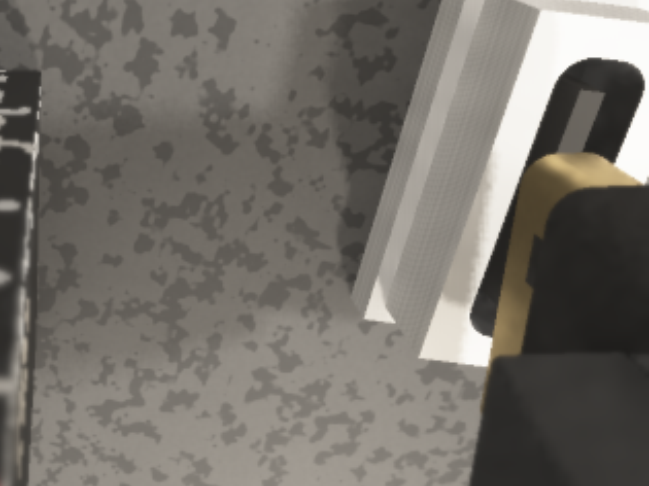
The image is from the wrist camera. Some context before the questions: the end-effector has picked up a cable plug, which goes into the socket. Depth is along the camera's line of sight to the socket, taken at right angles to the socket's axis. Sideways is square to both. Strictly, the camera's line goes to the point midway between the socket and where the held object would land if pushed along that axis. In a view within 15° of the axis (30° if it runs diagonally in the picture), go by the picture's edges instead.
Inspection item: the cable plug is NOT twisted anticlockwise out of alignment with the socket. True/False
False
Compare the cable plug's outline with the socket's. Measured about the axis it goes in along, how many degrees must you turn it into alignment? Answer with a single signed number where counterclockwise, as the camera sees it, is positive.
-10 degrees
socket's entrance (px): (552, 208)
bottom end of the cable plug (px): (540, 298)
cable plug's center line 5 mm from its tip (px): (564, 323)
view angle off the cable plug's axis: 36°
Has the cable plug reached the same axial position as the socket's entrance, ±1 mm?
no
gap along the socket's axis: 7 mm
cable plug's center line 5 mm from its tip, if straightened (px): (564, 323)
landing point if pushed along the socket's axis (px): (509, 267)
